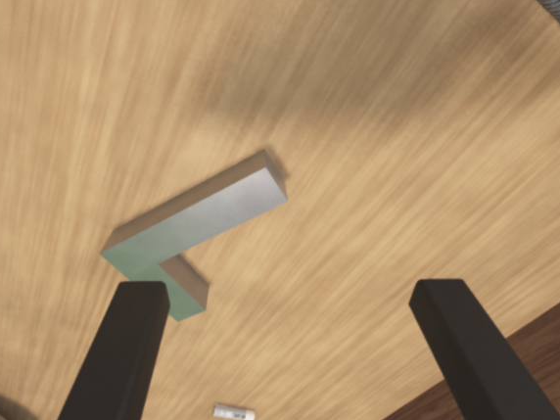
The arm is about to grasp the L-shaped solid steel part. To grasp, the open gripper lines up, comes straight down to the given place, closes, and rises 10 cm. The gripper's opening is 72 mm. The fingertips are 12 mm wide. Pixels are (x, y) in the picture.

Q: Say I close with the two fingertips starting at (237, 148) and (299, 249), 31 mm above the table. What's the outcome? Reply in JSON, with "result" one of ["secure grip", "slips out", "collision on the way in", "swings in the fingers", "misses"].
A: {"result": "misses"}
